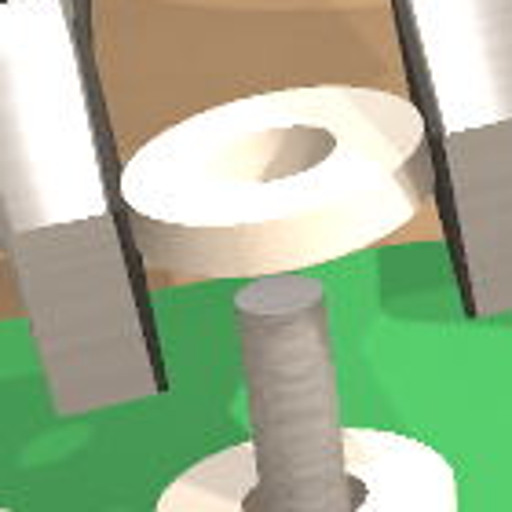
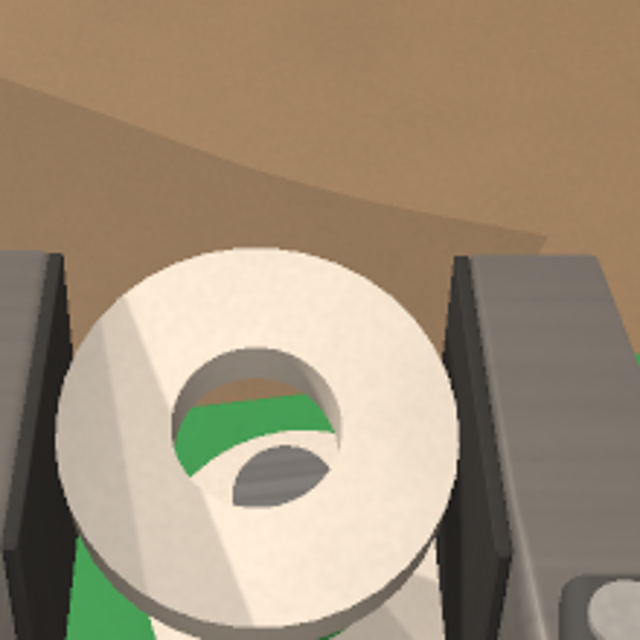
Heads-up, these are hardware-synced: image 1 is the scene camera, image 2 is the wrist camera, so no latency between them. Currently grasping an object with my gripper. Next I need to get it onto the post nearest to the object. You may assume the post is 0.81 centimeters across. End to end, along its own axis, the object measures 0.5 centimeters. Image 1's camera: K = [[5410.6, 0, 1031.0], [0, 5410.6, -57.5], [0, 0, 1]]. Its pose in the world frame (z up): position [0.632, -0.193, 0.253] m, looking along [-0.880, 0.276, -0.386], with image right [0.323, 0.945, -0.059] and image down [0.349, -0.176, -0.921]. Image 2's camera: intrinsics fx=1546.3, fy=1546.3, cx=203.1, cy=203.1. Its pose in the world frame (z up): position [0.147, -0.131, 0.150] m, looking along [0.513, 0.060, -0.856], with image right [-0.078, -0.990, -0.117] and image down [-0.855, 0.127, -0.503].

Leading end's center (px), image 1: [284, 208]
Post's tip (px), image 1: [279, 294]
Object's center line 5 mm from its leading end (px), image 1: [273, 158]
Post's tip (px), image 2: [284, 495]
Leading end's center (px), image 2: [256, 454]
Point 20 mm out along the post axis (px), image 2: [262, 390]
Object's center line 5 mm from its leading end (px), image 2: [256, 428]
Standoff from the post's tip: 8.5 mm
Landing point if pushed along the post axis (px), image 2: [266, 494]
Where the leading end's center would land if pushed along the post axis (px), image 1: [295, 292]

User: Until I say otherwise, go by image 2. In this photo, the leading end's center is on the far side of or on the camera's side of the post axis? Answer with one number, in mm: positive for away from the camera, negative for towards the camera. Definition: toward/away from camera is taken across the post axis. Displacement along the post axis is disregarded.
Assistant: 0.4

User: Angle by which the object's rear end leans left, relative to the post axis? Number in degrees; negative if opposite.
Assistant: -5

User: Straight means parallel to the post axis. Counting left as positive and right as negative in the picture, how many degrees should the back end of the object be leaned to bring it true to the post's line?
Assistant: 5°

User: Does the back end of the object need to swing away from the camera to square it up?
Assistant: Yes

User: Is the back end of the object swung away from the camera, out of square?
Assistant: No
